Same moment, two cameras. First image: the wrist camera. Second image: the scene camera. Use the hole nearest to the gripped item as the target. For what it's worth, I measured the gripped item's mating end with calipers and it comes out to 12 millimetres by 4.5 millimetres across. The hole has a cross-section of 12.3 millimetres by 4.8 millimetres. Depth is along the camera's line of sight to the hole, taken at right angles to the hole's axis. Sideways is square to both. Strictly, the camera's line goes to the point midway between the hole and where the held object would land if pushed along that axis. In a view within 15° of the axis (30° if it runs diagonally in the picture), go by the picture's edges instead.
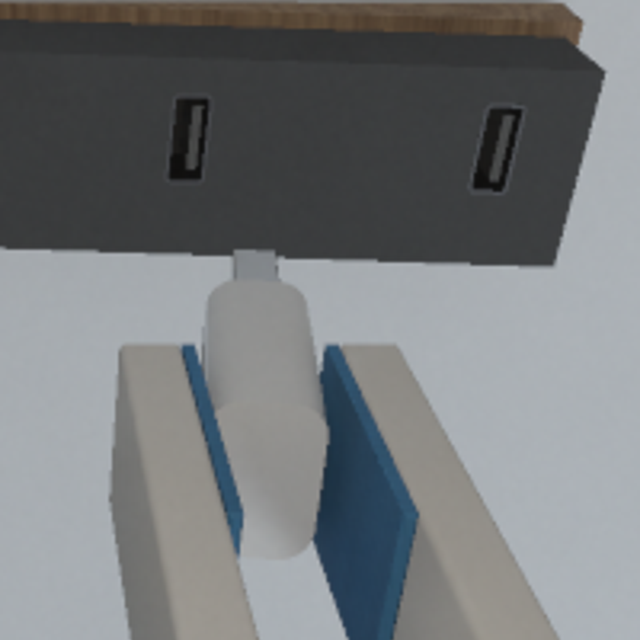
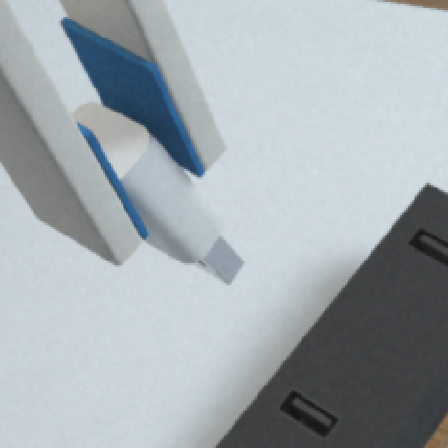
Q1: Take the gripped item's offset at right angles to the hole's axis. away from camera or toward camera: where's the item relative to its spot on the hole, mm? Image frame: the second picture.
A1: away from camera, 2.9 mm

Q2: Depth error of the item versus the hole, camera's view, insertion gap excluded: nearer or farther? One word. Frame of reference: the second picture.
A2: farther

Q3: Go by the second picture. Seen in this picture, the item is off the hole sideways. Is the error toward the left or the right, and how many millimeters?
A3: Toward the left, 1.4 mm

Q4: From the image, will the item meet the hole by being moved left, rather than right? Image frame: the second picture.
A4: No

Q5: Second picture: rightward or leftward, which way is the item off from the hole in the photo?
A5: leftward

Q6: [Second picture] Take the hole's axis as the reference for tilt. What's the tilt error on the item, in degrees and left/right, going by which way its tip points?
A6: 7° right

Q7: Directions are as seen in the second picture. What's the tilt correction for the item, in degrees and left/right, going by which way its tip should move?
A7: 7° left
